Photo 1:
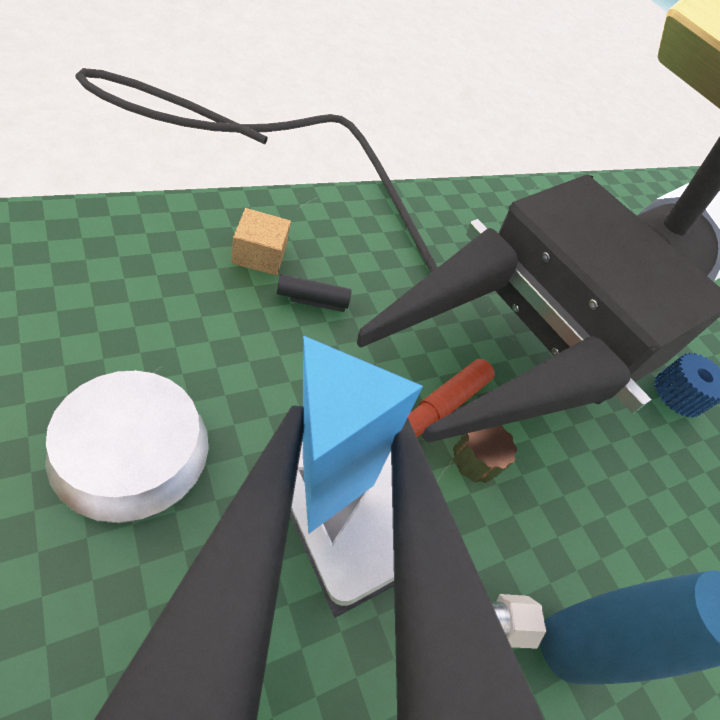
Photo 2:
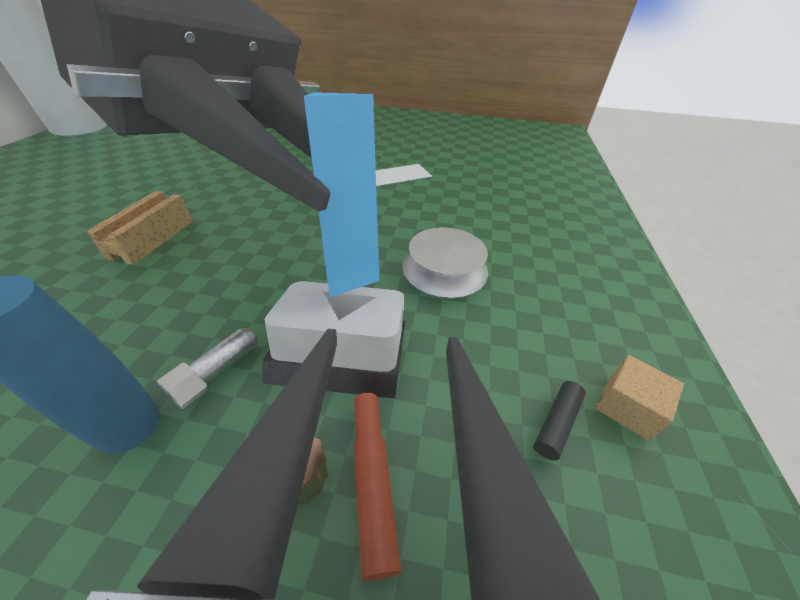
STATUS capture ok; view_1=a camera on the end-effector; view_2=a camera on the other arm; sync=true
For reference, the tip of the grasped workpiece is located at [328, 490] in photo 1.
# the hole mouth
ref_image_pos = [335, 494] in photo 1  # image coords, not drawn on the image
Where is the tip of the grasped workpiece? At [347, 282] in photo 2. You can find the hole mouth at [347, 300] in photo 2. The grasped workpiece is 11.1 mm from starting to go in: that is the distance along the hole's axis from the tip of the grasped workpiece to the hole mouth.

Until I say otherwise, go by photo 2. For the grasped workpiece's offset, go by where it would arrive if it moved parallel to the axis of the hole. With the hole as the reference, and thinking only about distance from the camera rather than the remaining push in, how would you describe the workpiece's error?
Further from the camera than the target

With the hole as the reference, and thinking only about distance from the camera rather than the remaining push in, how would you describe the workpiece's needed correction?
Closer to the camera

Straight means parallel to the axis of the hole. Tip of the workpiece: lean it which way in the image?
Left

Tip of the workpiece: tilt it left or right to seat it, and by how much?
Left by 3°

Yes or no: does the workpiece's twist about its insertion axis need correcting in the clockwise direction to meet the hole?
No

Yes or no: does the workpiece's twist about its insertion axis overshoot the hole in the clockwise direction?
Yes

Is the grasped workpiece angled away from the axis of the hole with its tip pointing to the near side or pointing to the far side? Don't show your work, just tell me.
Far side
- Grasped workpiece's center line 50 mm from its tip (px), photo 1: [335, 451]
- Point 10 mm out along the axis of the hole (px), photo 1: [335, 487]
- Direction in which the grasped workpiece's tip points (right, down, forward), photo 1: [-0.10, 0.47, 0.88]
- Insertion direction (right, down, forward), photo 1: [-0.04, 0.49, 0.87]
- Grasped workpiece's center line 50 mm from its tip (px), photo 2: [340, 197]
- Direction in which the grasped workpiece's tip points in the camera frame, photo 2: [0.00, 0.84, 0.55]
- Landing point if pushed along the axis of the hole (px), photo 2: [348, 298]
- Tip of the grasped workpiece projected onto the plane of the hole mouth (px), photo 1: [328, 497]

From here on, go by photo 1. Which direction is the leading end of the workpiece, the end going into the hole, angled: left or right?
left

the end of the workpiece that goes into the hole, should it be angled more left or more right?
right
